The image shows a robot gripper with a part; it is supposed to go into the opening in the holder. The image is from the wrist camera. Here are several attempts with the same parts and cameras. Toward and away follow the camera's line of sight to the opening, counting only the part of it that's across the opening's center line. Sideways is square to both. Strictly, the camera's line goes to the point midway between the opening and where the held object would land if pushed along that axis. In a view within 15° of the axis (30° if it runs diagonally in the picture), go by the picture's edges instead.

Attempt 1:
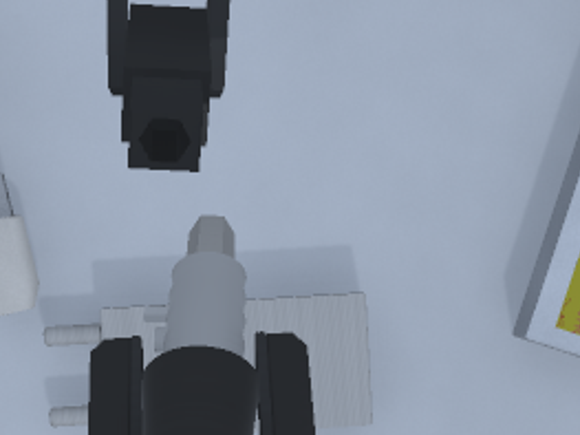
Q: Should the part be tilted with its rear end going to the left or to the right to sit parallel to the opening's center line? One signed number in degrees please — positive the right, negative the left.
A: 4
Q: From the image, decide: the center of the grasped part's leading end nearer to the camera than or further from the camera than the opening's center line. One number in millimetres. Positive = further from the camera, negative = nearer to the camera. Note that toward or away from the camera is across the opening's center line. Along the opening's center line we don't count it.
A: 10
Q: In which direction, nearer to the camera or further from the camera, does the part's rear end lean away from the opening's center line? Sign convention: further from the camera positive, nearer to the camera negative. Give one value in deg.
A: 1

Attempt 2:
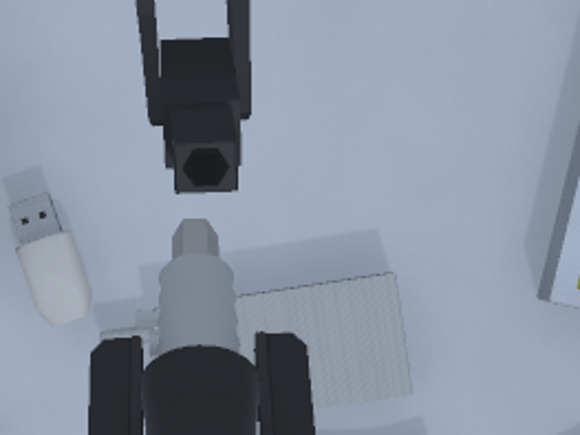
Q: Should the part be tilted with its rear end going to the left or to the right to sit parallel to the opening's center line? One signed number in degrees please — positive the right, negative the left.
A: 1
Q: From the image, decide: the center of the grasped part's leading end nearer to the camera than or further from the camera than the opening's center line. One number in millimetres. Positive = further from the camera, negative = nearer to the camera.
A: -3
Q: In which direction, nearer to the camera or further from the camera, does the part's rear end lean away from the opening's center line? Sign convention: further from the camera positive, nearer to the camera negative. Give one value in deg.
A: -1

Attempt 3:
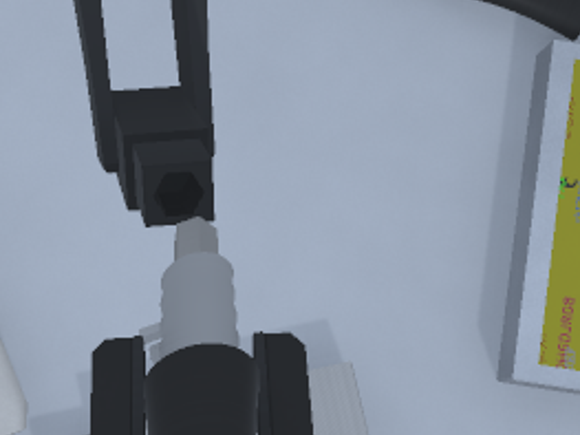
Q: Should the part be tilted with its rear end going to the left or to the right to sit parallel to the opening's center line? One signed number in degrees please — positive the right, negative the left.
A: 11
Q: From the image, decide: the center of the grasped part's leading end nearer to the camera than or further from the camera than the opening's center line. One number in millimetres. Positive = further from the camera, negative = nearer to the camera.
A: 4
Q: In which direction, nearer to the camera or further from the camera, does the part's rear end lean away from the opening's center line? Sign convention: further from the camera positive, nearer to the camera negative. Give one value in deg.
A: 5

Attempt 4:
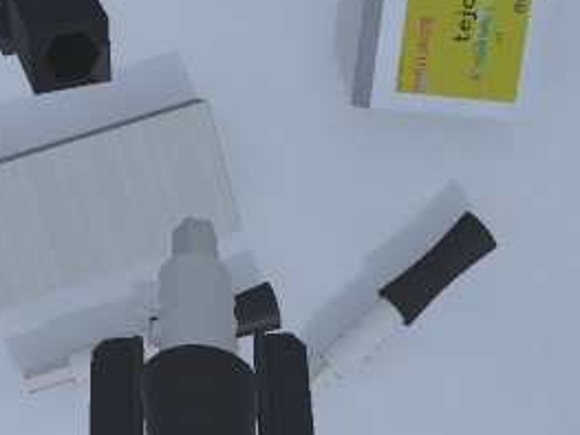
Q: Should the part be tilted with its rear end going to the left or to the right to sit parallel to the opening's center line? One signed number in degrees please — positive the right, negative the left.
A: 12
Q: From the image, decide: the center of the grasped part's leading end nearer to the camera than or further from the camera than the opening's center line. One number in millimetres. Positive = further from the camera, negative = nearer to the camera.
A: 28
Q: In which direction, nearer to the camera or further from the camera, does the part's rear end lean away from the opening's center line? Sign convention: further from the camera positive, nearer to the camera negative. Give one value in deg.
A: -19

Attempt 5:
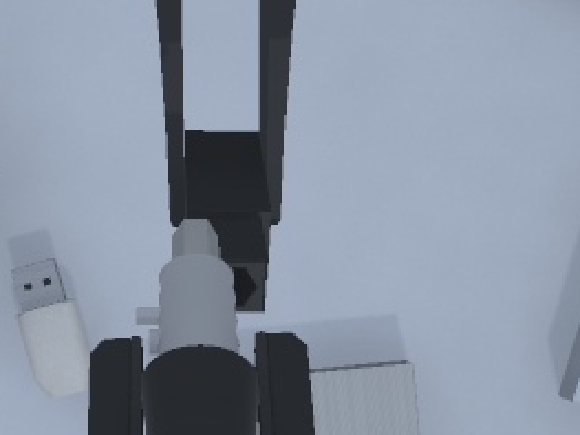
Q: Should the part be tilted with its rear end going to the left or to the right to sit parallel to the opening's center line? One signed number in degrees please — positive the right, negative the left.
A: 0
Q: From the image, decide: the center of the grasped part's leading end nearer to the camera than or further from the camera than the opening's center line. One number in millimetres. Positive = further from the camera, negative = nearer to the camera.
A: -12
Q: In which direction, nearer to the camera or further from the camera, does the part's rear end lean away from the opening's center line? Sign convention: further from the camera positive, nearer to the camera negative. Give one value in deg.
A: 0
